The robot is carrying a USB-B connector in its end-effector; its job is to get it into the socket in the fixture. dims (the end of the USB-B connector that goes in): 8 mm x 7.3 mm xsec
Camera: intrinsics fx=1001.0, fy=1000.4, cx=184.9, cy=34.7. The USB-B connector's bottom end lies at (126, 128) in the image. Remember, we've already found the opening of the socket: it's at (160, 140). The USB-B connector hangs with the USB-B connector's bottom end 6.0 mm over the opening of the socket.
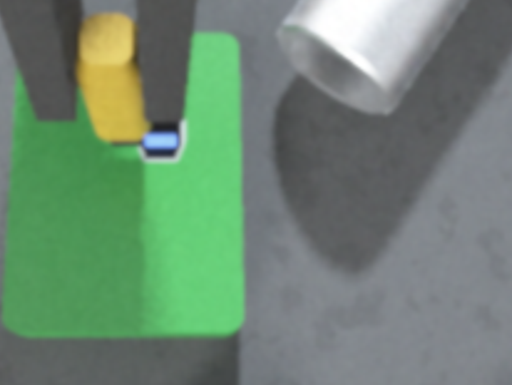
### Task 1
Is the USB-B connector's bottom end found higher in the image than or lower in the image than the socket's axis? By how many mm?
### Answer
Higher, 1.0 mm

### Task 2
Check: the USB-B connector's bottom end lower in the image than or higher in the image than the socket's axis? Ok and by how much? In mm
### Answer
Higher, 1.0 mm

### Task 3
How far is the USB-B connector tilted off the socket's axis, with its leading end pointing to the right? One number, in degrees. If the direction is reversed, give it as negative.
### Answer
0

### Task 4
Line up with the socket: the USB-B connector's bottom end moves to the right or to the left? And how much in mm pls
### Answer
Right, 6.6 mm

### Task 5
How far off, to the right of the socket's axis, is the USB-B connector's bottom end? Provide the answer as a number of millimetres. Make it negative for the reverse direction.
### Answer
-6.6

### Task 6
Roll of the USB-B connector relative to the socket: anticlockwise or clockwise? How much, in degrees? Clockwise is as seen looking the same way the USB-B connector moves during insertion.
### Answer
0°
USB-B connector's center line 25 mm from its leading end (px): (118, 92)
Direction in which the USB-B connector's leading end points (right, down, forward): [0.00, 0.34, 0.94]
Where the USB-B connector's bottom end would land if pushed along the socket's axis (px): (128, 135)
